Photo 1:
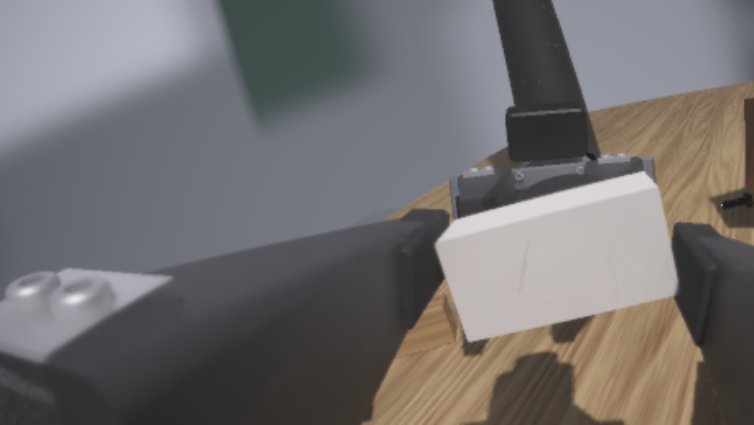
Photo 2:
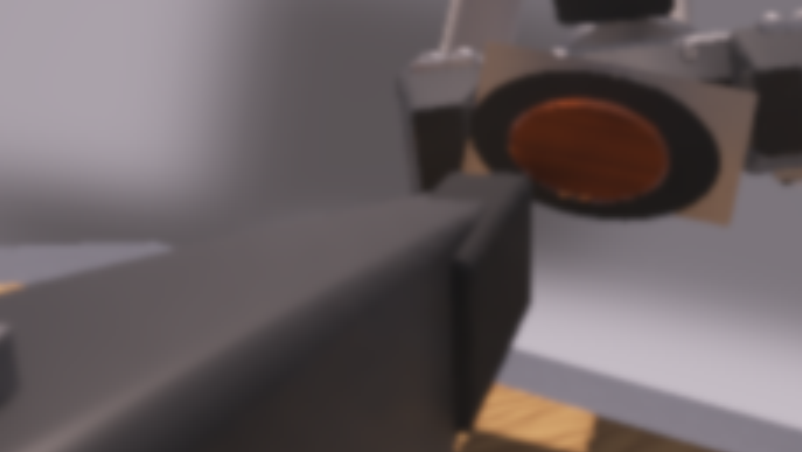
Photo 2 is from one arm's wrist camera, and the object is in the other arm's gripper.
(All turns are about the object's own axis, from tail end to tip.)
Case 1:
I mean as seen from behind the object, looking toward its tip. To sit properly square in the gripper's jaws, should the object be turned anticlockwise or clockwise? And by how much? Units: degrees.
clockwise, 18 degrees
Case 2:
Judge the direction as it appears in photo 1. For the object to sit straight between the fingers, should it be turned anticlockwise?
no
